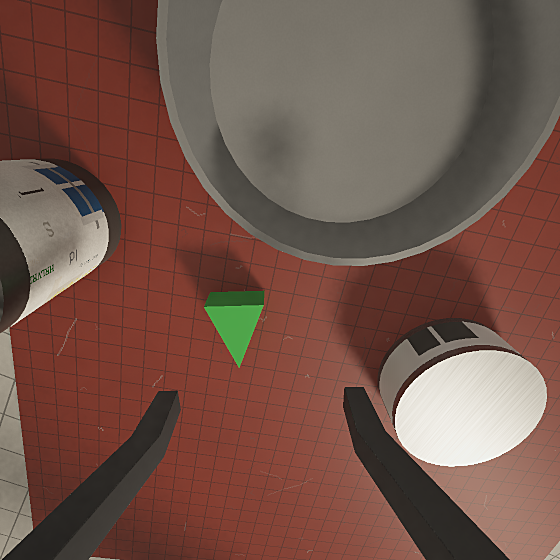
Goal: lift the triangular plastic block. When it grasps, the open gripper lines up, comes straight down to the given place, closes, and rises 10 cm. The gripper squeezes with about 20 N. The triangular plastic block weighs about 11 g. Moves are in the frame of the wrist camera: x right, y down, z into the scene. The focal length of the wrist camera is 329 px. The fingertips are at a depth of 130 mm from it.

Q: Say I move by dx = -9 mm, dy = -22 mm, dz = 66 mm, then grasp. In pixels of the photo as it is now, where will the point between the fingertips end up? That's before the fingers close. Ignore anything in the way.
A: (252, 321)

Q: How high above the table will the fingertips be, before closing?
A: 6 mm

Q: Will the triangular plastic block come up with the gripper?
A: Yes.

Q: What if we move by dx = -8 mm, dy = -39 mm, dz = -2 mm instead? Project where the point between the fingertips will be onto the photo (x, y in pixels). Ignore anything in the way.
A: (241, 299)

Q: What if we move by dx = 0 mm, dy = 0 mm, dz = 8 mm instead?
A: (262, 391)

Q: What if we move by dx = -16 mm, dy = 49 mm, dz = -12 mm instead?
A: (216, 546)

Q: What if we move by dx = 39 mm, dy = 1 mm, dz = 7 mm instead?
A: (355, 396)

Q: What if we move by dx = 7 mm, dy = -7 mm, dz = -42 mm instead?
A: (277, 430)

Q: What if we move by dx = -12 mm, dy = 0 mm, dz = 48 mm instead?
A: (244, 366)

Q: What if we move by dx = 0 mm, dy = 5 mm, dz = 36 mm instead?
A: (265, 384)

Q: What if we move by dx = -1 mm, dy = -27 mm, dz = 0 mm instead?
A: (258, 329)
